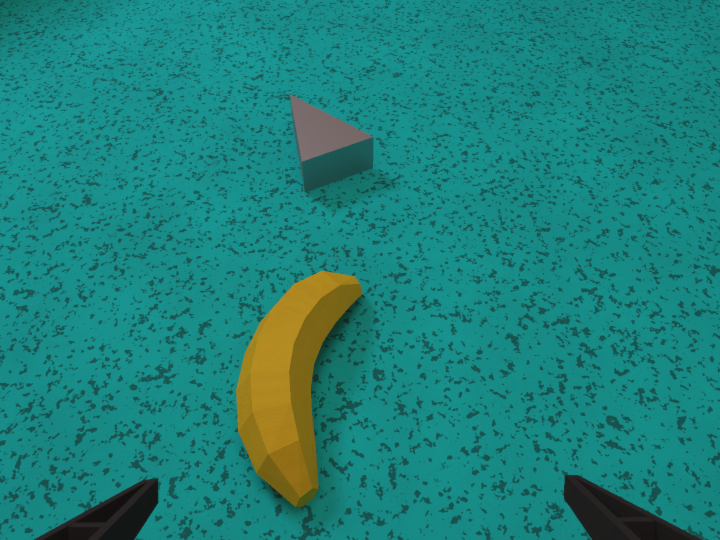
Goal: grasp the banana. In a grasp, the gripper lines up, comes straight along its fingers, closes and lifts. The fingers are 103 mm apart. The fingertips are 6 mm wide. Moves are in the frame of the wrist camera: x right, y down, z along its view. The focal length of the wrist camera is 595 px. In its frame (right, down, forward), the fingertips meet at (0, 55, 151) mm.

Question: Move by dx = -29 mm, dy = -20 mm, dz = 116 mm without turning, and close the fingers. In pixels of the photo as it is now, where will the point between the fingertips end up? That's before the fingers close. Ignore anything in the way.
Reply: (294, 349)

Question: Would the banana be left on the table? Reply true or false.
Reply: false

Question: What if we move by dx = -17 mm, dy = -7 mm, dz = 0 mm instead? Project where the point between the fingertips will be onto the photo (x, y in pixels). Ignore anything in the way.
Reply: (293, 460)
